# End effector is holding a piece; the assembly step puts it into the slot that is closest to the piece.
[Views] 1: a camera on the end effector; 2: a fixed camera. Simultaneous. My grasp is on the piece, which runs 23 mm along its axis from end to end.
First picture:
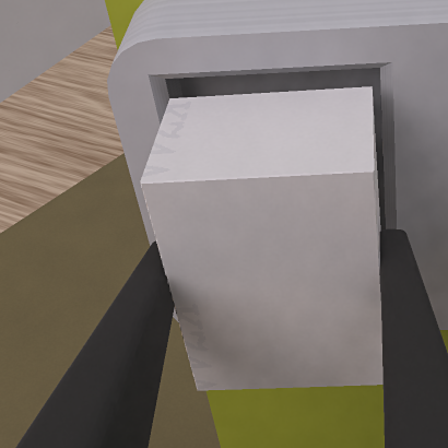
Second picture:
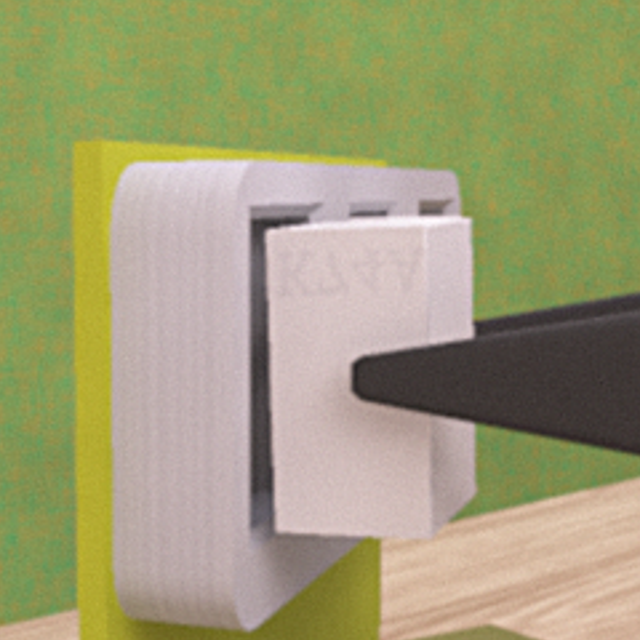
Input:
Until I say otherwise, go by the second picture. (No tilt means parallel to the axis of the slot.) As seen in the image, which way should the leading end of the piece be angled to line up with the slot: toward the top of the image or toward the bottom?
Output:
top

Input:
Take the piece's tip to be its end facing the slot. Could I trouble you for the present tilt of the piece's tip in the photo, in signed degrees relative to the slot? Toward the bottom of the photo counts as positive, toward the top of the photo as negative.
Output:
+1.8°

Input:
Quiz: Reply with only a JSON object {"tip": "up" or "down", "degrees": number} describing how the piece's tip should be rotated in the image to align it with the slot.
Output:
{"tip": "up", "degrees": 1.8}
